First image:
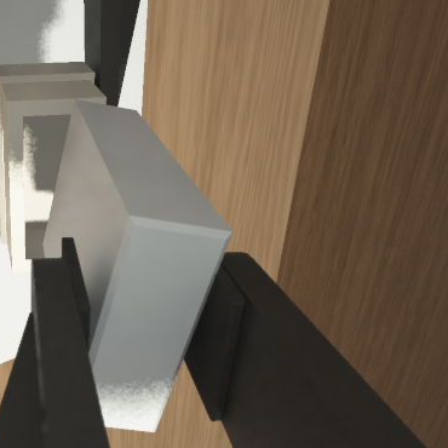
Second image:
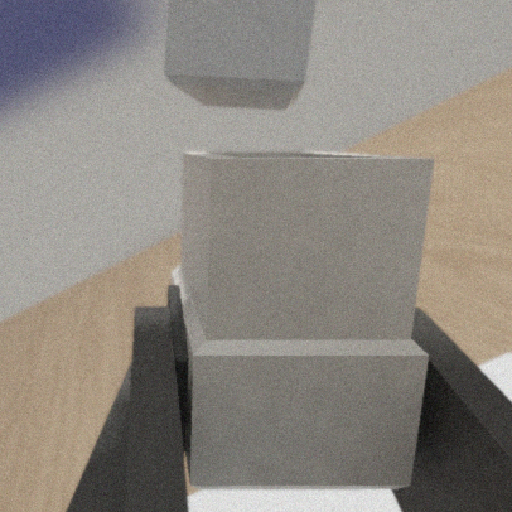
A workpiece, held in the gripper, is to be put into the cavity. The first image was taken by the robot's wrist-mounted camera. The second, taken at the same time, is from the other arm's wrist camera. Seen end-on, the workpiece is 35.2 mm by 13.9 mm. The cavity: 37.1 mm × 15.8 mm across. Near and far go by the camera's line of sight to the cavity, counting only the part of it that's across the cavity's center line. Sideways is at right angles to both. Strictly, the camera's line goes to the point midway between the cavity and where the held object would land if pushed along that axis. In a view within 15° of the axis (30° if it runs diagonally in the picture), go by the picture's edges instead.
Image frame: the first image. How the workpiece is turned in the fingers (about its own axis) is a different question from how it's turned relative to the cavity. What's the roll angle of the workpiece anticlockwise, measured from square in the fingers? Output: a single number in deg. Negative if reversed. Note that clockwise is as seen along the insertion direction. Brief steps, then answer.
Across its tip, its midline runs from [61, 175] to [111, 183]
Square in the fingers, that would run from [60, 180] to [112, 178]
So it's rolled about 11° clockwise
So: -11

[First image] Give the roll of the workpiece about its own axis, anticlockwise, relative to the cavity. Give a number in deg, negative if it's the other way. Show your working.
Across its tip, its midline runs from [61, 175] to [111, 183]
Matched to the cavity, that would run from [60, 180] to [112, 178]
So it's rolled about 11° clockwise
So: -11

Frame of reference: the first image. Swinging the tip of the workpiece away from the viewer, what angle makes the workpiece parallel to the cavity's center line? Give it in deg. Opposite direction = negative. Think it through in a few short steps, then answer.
Tip at [86, 179]
50 mm back along its center line: [124, 285]
If it were straight, that would be at [144, 284]
The difference has a component of 7.3 px toward the viewer
At about 5.11 px/mm, that's 7.3 / 5.11 = 1.4 mm
Its rear end leans asin(1.4 / 50) = 2° that way, so its tip points away from the viewer
So: -2

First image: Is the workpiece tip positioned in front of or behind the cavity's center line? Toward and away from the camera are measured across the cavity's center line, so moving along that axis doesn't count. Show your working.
The first image: tip at [86, 179], cavity at [56, 191]
The second image: tip at [240, 100], cavity at [277, 154]
Let g be the gap along the axis, d the offset away from the first image's camera, and s the offset to the right in the first image
s ≈ 7.7 mm
In the first image it looks 0.3 mm out along the axis: 0.38 g + 0.92 d - 0.06 s = 0.3
In the second image it looks 6.5 mm out along the axis: 1.0 g + 0.01 d - 0.01 s = 6.5
Solving: g = 6.6 mm, d = -1.9 mm
So: In front

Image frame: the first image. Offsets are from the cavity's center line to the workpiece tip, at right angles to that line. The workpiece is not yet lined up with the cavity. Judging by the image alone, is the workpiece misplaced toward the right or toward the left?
Toward the right

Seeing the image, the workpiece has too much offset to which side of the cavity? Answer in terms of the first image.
The right

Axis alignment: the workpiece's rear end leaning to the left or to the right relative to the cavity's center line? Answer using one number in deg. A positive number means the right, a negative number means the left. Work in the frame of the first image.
-3

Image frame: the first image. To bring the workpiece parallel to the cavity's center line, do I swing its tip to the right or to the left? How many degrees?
Left, 3 degrees
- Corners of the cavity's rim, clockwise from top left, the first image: [22, 116], [90, 113], [85, 256], [25, 259]
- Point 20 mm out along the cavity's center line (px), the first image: [69, 223]
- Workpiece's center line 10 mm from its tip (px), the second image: [249, 12]
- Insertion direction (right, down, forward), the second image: [0.00, 0.96, 0.29]
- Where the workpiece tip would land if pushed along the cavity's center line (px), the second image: [237, 155]
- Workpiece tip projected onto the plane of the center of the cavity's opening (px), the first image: [81, 170]

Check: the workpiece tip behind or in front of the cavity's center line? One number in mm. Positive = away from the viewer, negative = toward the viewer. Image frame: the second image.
-6.0

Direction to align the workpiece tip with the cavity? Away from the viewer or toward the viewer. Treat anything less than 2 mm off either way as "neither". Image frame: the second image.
Away
